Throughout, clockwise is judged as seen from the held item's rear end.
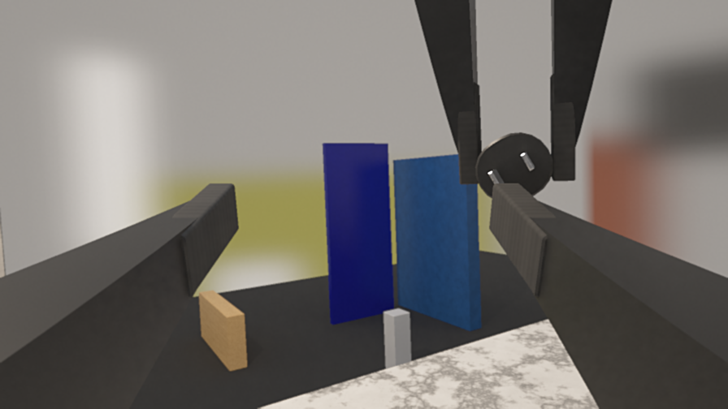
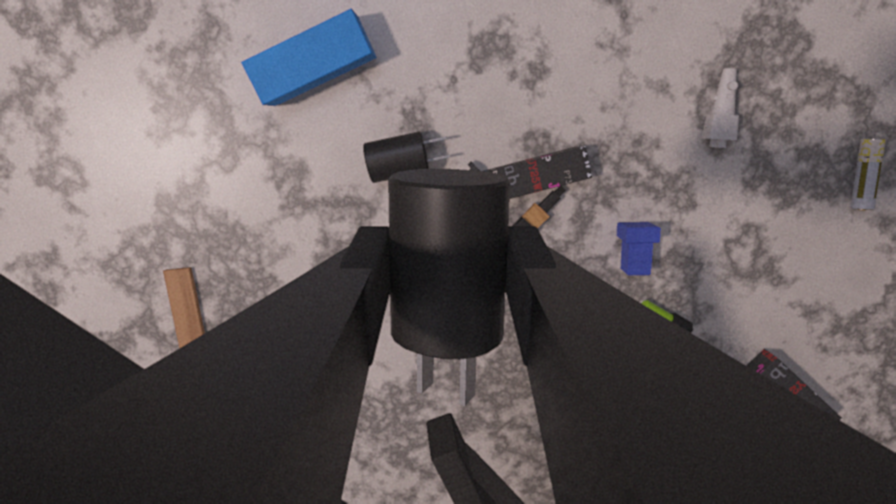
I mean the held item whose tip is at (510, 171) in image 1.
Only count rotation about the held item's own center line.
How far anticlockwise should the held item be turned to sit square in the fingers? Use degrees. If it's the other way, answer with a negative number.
28

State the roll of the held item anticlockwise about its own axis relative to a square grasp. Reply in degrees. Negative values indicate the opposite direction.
-28
